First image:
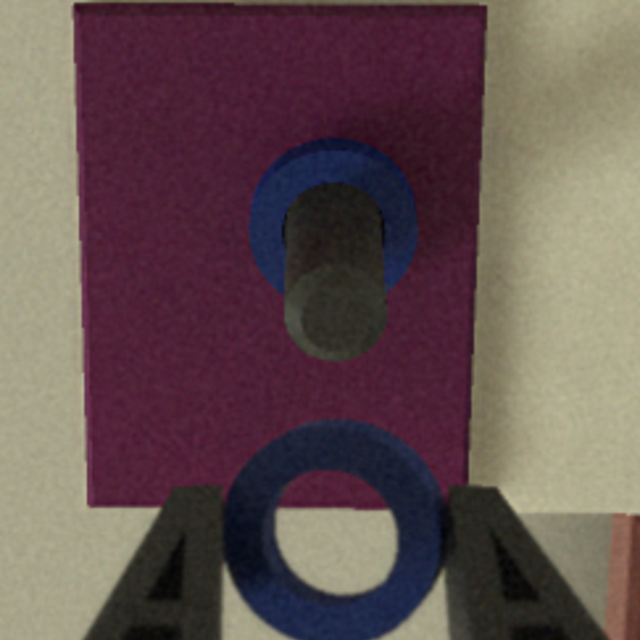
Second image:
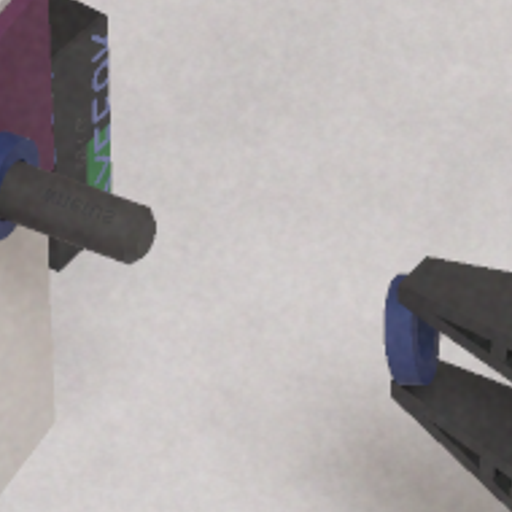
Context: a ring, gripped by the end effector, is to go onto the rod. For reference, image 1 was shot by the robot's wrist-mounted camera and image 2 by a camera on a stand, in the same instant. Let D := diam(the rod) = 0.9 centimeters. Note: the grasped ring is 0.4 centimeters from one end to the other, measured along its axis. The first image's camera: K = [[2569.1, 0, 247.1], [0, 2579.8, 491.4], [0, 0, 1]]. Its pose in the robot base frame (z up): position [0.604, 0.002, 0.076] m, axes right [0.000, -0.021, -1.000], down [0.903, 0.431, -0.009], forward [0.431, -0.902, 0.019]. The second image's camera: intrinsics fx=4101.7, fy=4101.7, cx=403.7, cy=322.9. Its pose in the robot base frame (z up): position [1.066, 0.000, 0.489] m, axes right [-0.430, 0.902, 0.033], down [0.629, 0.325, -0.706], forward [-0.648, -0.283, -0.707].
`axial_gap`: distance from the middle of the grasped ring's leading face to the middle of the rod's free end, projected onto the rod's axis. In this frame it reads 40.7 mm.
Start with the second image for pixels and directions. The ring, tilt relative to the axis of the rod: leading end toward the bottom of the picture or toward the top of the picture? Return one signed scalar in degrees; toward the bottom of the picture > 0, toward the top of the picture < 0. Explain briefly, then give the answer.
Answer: Leading end at (398, 329)
10 mm back along its center line: (465, 328)
If it were straight, that would be at (461, 352)
The difference has a component of 24.1 px toward the top of the picture
At about 7.02 px/mm, that's 24.1 / 7.02 = 3.4 mm
Its tail end leans asin(3.4 / 10) = 20° that way, so its leading end points toward the bottom of the picture
Final answer: 20
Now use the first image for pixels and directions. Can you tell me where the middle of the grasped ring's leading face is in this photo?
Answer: (341, 527)
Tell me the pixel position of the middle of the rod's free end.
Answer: (335, 319)
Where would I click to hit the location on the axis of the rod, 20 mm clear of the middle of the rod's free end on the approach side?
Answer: (338, 412)
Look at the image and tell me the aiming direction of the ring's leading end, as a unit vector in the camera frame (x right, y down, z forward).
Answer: [0.25, -0.17, 0.95]
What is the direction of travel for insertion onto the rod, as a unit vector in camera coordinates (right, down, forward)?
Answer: [0.02, -0.43, 0.90]
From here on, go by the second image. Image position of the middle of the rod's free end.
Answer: (146, 238)
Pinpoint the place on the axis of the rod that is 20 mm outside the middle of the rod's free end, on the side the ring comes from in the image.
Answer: (269, 283)
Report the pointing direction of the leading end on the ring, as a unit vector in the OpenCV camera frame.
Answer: [-0.97, 0.02, 0.26]
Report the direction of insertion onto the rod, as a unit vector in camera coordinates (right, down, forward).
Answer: [-0.90, -0.33, 0.28]
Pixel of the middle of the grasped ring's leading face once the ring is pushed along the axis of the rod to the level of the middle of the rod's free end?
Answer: (146, 238)
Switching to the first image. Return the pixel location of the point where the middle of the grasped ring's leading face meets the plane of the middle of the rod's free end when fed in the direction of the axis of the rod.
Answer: (335, 319)
